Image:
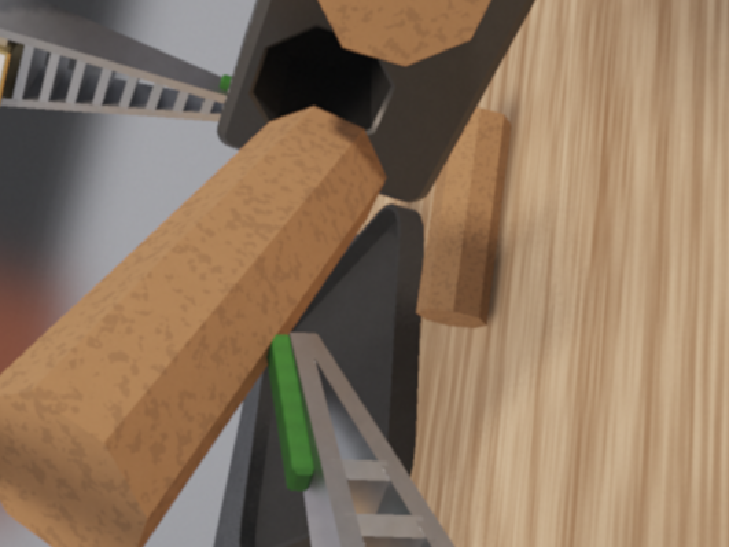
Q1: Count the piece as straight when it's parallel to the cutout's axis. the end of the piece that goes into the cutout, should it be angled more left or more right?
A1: left
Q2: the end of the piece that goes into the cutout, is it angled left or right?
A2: right
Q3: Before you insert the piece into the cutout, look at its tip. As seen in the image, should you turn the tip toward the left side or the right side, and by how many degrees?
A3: The left side, 18 degrees
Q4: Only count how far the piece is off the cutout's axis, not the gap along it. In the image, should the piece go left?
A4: Yes
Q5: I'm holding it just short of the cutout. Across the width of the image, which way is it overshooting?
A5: To the right.
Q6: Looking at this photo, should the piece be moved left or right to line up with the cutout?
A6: It should be moved left.
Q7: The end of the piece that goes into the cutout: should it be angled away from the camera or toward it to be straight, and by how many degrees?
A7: Toward the camera, 5°
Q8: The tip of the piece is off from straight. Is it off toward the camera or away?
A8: away
